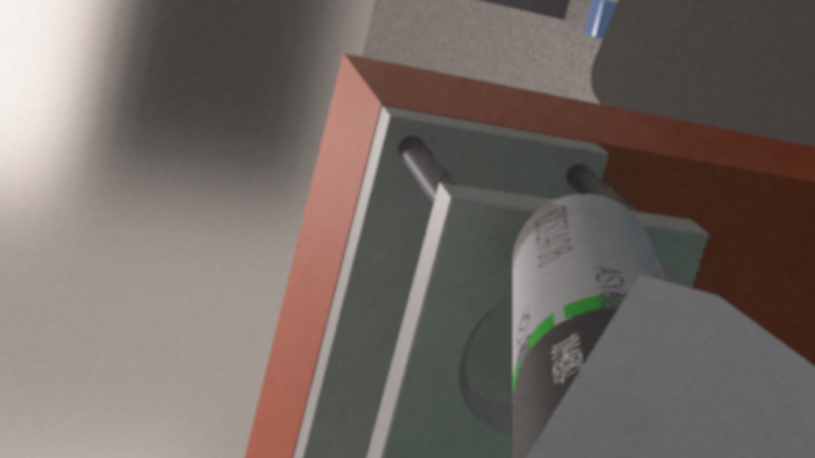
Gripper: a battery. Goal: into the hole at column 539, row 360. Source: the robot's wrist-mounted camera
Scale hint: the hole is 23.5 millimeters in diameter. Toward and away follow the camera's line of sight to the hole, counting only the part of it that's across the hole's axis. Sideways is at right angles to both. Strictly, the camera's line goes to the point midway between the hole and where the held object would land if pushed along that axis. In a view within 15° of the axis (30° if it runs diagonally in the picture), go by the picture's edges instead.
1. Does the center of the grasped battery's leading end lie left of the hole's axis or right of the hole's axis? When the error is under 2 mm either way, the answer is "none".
right
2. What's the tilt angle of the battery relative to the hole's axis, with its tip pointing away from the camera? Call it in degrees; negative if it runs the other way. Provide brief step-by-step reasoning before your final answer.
Tip at (582, 260)
20 mm back along its center line: (592, 310)
If it were straight, that would be at (637, 320)
The difference has a component of 31.8 px towards the camera
At about 6.18 px/mm, that's 31.8 / 6.18 = 5.1 mm
Its tail end leans asin(5.1 / 20) = 15° that way, so its tip points away from the camera
Final answer: +15
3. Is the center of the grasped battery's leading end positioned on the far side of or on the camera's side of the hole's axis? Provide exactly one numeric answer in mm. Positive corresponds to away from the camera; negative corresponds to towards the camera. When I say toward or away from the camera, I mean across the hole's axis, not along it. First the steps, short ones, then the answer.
Tip at (582, 260), hole at (539, 360)
Gap along the axis ≈ 8.7 mm
Pushed straight in, it lands at (562, 238)
Its miss has a component of 79.8 px towards the camera
Scale that way ≈ 5.28 px/mm
Offset = 79.8 / 5.28 = 15.1 mm
Final answer: -15.1
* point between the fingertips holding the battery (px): (627, 446)
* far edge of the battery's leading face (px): (620, 315)
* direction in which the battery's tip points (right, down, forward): [-0.11, -0.18, 0.98]
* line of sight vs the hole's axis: 35 degrees
